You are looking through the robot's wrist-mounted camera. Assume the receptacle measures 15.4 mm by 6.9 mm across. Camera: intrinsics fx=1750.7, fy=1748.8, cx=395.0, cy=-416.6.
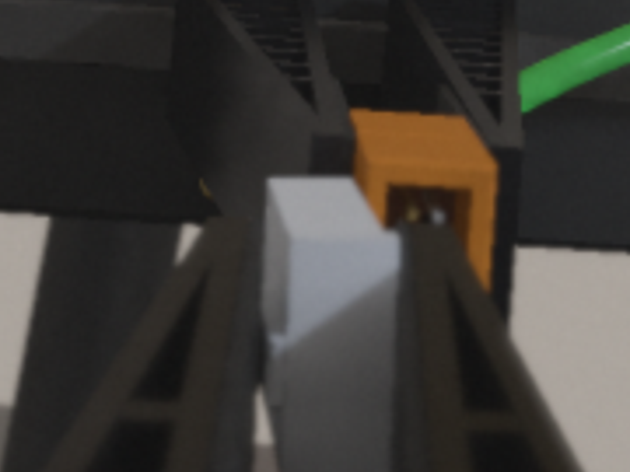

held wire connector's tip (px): [305, 277]
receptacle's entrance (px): [422, 286]
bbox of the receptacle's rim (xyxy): [370, 182, 473, 391]
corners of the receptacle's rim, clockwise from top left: [386, 182], [473, 188], [458, 391], [370, 386]
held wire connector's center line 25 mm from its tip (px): [340, 372]
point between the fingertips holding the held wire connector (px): [325, 339]
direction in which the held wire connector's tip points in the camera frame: [-0.14, 0.15, 0.98]
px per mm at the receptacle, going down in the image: 13.3
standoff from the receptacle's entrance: 0 mm
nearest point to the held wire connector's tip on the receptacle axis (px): [422, 288]
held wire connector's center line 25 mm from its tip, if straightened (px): [316, 379]
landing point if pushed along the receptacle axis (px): [304, 275]

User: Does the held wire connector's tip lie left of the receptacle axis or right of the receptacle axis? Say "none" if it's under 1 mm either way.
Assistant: left

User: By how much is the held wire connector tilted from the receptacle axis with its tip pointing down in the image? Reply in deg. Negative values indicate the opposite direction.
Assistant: +1

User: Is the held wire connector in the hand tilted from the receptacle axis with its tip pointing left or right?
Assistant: left

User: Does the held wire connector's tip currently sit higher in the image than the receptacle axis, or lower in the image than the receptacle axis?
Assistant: higher

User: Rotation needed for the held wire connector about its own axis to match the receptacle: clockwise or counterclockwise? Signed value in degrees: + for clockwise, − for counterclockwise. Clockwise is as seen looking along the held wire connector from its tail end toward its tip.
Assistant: +2

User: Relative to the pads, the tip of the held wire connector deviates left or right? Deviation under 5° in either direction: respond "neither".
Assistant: left
